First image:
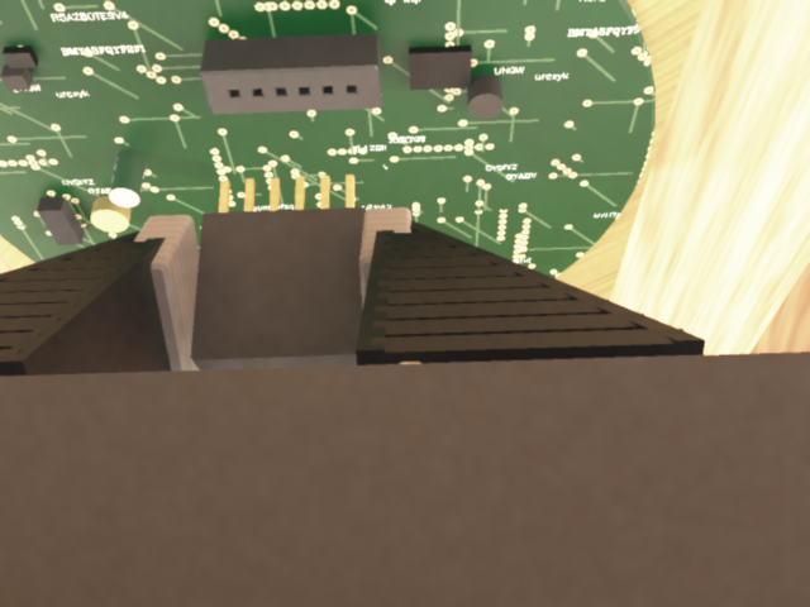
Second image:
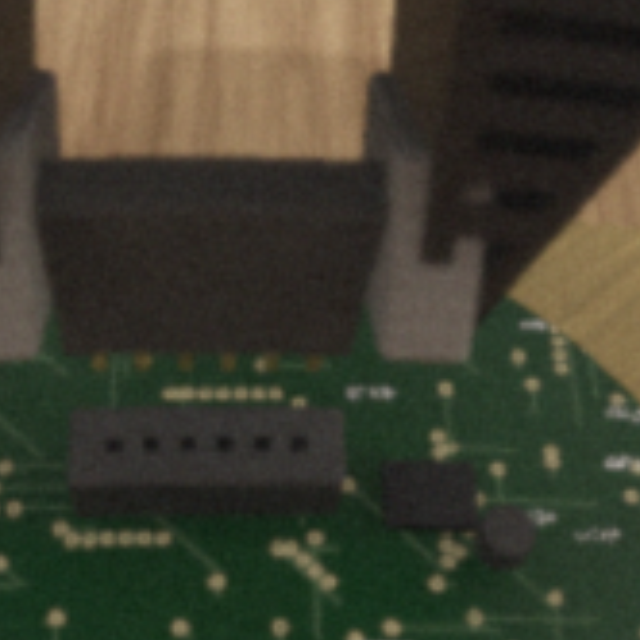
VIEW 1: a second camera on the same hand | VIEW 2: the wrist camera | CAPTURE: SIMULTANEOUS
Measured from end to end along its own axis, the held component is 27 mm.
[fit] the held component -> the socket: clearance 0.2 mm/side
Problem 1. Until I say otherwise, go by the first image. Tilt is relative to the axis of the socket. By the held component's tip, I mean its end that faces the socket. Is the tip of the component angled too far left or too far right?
Too far left
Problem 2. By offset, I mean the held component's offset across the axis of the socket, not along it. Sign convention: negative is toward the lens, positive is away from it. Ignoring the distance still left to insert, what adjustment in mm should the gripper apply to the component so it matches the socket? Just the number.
-1
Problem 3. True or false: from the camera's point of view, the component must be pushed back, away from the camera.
False
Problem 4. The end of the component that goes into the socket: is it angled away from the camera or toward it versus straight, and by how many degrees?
Toward the camera, 7°
